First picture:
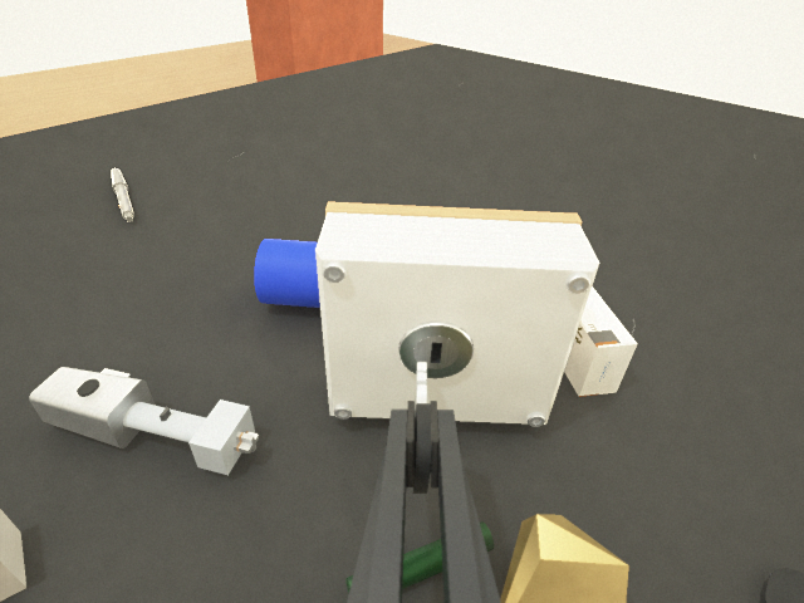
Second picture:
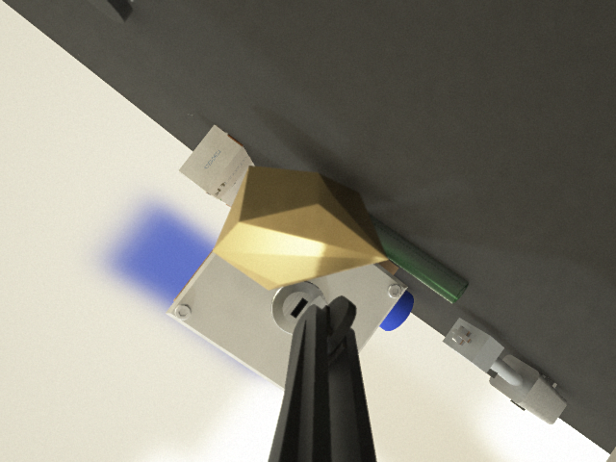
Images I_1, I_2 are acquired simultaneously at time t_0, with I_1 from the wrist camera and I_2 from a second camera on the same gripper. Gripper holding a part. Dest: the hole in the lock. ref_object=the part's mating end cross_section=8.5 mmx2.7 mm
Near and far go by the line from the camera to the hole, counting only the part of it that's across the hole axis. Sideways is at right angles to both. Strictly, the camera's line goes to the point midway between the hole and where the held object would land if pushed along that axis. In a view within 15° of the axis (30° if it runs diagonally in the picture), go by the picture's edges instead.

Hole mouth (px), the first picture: [436, 353]
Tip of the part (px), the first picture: [421, 365]
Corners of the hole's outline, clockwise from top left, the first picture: [431, 342], [442, 342], [440, 363], [430, 362]
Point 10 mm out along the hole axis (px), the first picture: [436, 375]
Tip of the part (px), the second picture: [315, 303]
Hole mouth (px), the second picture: [299, 308]
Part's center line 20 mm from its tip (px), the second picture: [324, 316]
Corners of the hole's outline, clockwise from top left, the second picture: [302, 297], [308, 301], [295, 318], [289, 314]
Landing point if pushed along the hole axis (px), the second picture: [314, 303]
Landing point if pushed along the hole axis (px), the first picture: [421, 364]

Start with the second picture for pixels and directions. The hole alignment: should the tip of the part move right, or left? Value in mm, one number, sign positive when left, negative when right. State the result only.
6.9

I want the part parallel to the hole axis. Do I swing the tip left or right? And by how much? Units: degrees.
0°
